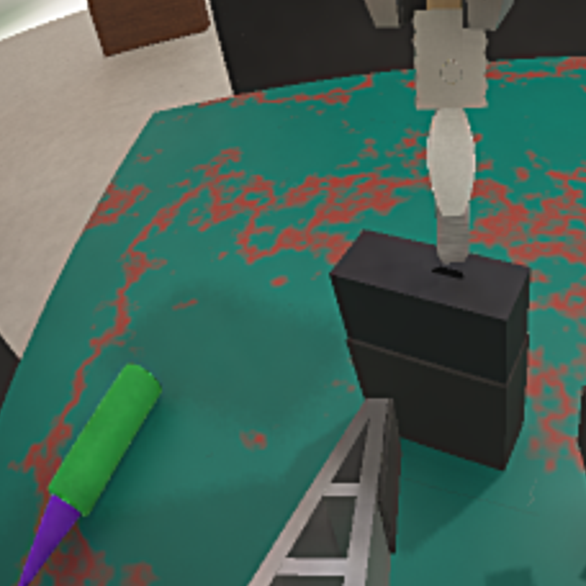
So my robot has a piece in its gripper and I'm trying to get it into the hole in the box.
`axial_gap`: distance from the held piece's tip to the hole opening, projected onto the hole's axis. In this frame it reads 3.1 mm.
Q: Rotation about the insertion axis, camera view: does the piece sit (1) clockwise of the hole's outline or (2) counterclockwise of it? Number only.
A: 2

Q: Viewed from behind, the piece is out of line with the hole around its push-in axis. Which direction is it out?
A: Counterclockwise

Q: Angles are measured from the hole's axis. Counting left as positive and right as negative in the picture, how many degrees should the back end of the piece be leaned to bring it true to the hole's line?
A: 2.9°

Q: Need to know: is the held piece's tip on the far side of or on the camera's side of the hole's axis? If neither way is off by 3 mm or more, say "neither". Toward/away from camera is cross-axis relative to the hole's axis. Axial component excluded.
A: neither

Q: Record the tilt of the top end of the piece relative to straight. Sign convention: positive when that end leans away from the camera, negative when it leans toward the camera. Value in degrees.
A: 17.2°

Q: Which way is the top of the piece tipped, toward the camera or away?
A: away

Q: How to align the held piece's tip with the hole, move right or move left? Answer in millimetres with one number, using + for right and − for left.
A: -1.3

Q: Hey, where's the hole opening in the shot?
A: (448,272)

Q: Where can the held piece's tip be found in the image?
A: (453,261)

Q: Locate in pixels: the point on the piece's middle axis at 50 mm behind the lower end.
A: (448,29)

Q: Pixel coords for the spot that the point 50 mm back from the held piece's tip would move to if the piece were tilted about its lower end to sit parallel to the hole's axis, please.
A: (436,45)

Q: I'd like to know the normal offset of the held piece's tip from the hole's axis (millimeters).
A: 1.3 mm
